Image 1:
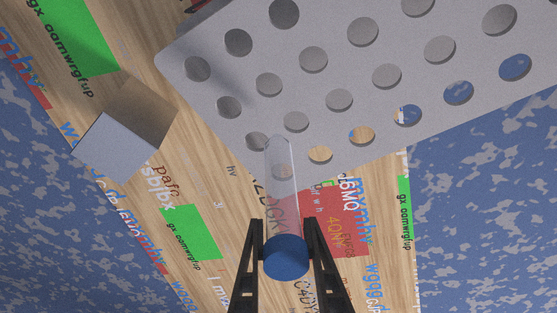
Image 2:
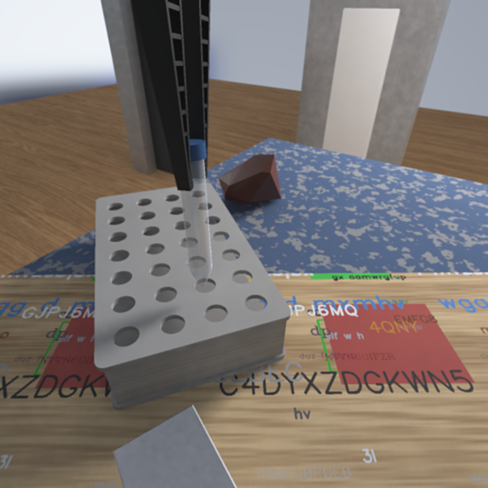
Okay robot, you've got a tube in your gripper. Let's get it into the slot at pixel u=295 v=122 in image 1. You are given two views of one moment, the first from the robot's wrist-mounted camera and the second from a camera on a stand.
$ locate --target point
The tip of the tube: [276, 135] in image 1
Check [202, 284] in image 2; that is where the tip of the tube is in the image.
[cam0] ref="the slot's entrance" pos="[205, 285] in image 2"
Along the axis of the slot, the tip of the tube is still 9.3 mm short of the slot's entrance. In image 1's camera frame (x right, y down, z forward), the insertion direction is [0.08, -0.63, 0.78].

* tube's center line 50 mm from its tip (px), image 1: [281, 199]
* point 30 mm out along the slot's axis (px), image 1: [292, 157]
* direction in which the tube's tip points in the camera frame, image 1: [-0.04, -0.58, 0.82]
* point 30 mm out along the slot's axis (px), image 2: [202, 248]
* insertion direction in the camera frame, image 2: [-0.01, 0.81, 0.58]
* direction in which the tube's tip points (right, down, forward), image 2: [0.02, 0.88, 0.47]
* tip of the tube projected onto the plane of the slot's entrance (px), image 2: [203, 295]
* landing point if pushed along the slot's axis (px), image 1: [278, 125]

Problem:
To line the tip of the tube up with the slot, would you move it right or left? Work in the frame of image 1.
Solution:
right

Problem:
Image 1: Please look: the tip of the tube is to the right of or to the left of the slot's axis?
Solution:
left

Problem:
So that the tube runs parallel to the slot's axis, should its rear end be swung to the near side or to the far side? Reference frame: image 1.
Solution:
far side

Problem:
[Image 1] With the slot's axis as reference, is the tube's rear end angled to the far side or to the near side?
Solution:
near side

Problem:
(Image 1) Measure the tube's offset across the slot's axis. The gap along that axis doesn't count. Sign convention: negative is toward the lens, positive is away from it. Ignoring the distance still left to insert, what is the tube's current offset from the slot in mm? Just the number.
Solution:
3

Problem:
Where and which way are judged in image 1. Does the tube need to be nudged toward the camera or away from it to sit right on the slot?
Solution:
Toward it

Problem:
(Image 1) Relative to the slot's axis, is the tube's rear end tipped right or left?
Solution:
right

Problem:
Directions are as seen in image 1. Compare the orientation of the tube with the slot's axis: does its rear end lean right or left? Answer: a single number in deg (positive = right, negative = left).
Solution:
6.9
